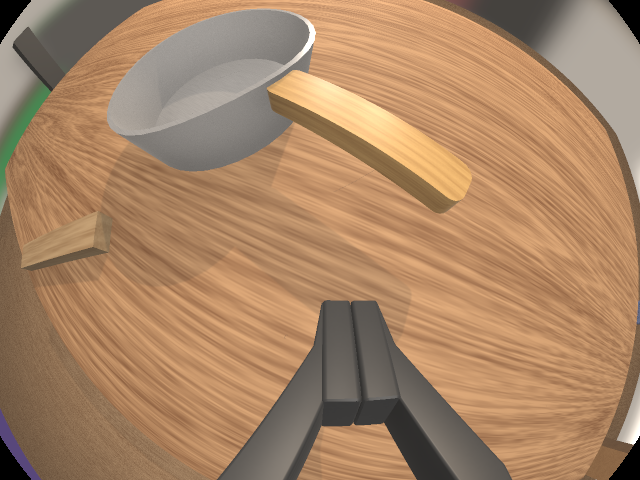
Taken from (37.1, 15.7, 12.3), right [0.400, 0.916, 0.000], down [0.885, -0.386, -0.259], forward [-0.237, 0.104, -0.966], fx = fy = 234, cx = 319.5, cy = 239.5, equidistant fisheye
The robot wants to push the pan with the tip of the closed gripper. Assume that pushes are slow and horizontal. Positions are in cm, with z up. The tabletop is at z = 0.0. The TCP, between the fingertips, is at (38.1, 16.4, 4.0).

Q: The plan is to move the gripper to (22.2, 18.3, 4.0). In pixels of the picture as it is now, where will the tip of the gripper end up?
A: (264, 57)

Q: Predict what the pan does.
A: It slides, and turns counterclockwise by about 25° (seen from above).
